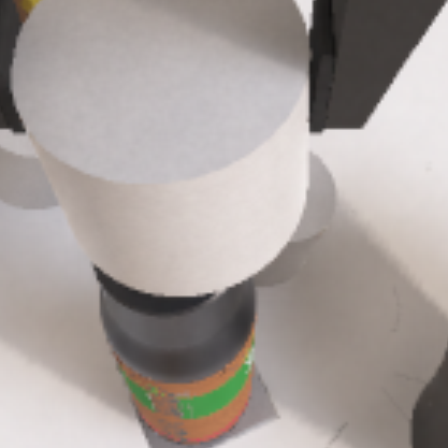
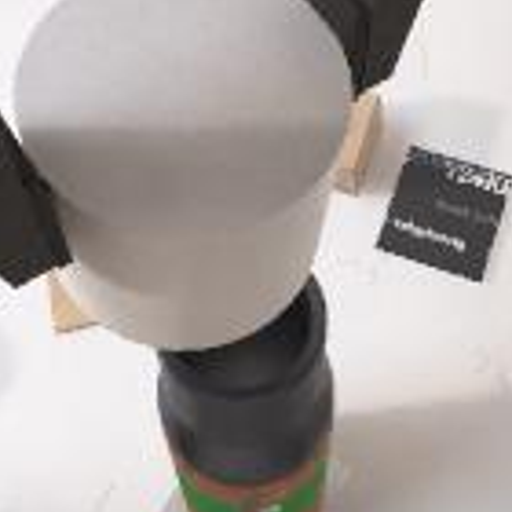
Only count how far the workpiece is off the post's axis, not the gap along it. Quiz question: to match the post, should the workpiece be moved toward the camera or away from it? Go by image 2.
Toward it
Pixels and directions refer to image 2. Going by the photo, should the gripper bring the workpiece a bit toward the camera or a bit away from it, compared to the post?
A bit toward the camera, 0.9 mm.
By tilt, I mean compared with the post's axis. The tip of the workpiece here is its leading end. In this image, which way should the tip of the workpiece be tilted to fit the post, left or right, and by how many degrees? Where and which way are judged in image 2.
Right, 4 degrees
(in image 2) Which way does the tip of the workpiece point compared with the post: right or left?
Left
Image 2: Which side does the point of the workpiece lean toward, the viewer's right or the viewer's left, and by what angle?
The viewer's left, 4°
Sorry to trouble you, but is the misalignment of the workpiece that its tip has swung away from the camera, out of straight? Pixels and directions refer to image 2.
Yes
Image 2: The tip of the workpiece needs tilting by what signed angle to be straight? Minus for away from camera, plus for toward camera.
+2°
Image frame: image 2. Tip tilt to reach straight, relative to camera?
2° toward the camera.
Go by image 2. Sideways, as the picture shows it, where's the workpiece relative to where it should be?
Too far left
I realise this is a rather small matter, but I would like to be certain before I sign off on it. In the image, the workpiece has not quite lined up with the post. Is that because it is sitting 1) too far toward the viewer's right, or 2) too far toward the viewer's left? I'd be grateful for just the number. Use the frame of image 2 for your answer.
2
